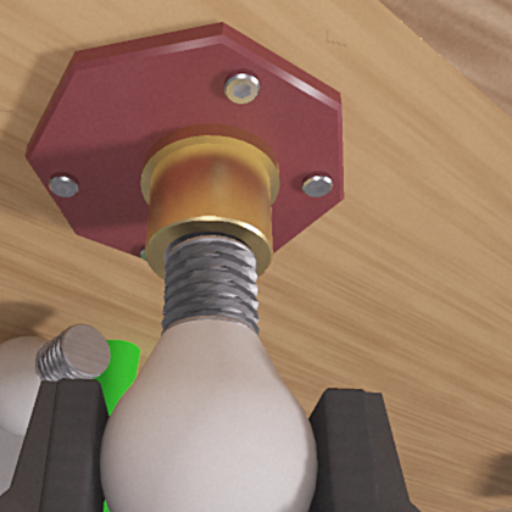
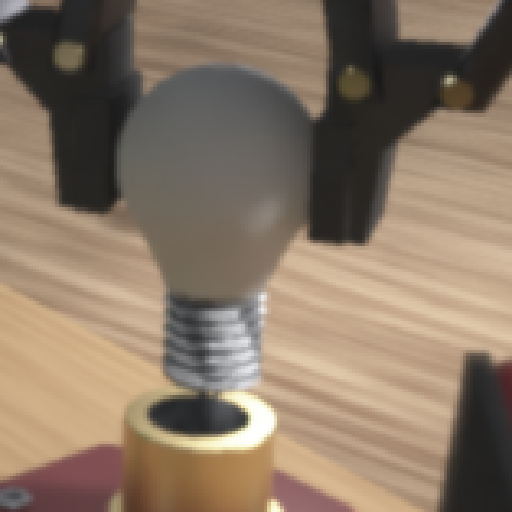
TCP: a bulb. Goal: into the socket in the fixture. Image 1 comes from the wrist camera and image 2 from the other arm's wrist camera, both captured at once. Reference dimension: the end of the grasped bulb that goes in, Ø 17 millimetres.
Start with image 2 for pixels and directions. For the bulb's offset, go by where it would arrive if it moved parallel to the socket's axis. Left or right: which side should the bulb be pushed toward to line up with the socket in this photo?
left
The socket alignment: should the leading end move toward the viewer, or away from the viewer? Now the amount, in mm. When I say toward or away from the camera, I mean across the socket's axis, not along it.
5.9 mm toward
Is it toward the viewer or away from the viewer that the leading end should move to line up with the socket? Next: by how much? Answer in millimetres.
5.9 mm toward
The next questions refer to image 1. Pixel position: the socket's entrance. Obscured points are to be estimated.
(208, 258)
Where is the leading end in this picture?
(211, 261)
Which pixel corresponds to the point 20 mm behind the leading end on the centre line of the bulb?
(209, 360)
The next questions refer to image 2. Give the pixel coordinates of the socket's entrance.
(199, 415)
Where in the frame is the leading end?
(211, 375)
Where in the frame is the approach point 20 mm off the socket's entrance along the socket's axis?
(203, 303)
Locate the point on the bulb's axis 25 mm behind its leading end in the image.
(216, 234)
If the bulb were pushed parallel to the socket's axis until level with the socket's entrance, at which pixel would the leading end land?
(210, 401)
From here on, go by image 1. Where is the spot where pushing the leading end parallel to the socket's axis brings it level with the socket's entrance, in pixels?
(211, 239)
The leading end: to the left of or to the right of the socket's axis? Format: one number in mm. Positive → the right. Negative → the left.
0.5
